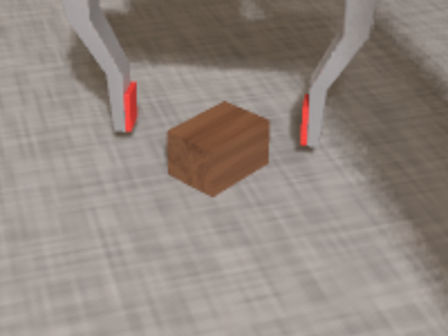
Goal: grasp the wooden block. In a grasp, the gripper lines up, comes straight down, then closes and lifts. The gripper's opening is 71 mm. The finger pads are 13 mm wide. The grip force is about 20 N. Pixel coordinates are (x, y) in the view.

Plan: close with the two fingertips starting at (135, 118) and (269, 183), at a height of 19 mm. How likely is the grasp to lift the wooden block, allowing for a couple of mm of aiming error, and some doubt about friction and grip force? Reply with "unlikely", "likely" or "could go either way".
could go either way
